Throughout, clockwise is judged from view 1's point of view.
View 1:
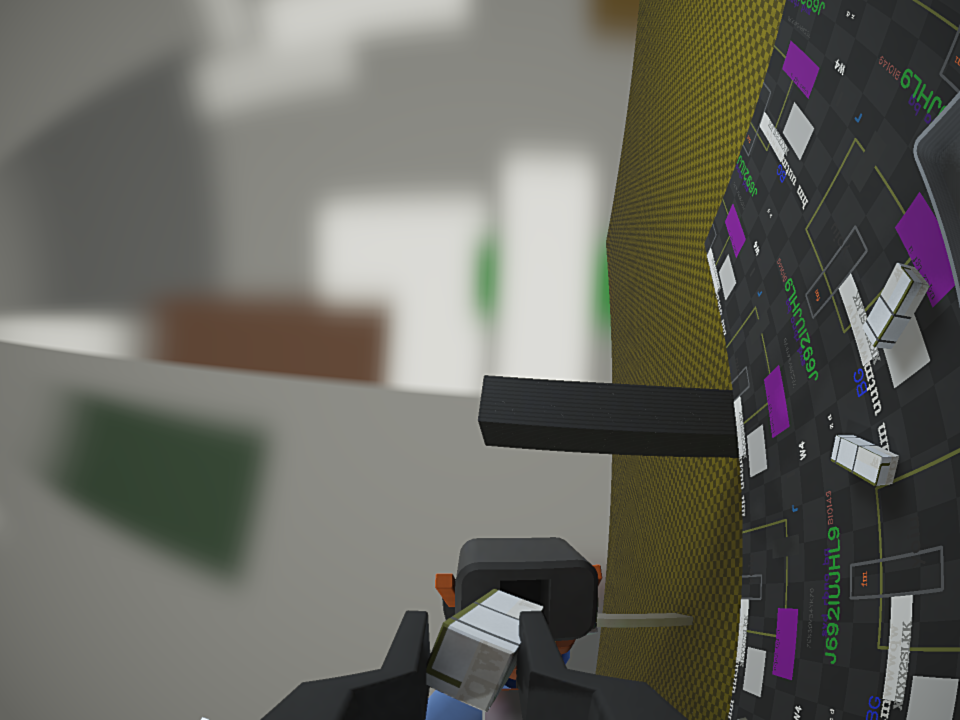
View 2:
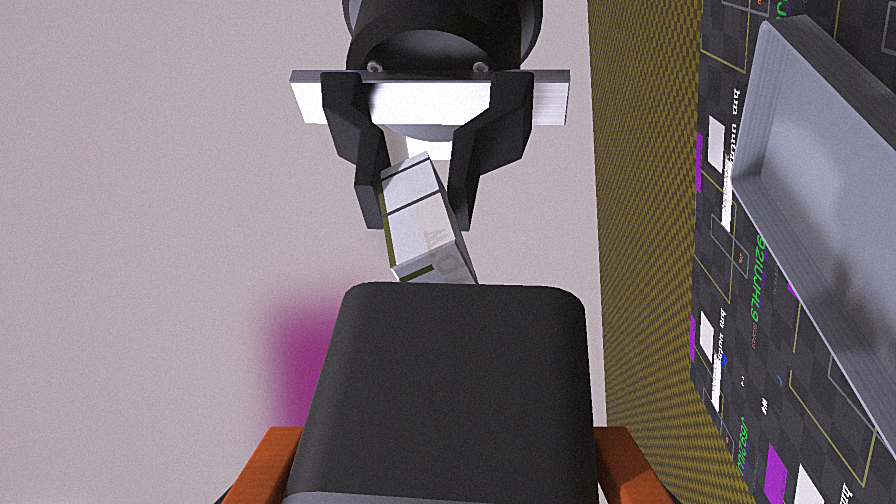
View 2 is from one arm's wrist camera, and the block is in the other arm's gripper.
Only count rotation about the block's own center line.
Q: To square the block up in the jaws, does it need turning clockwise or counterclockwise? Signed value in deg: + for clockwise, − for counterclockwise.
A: -20

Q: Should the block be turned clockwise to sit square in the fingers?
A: no
